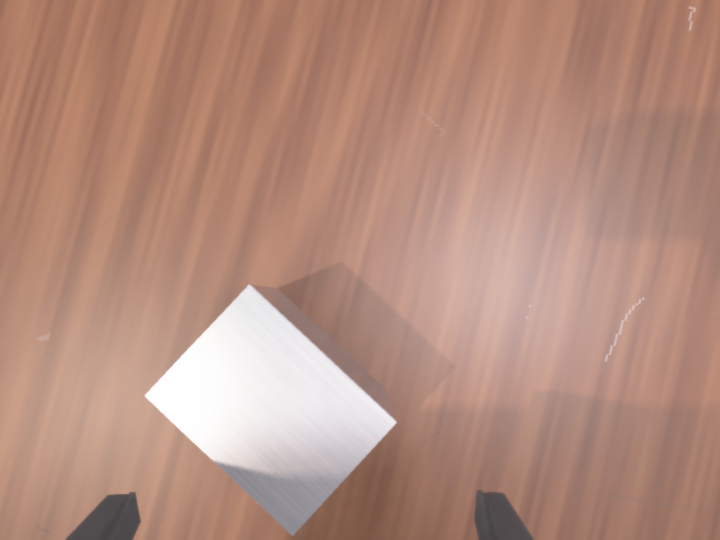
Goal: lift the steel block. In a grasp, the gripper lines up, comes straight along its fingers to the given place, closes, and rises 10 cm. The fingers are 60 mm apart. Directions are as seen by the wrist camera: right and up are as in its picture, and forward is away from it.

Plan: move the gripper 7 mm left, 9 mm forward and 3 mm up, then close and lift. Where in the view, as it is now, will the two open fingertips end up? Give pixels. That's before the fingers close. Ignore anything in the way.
[120, 470] and [431, 468]

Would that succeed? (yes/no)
no

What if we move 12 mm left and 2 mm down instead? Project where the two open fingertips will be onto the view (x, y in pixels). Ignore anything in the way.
[71, 515] and [408, 513]

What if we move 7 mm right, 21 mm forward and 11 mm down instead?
[208, 520] and [490, 519]

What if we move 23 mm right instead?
[268, 507] and [605, 506]
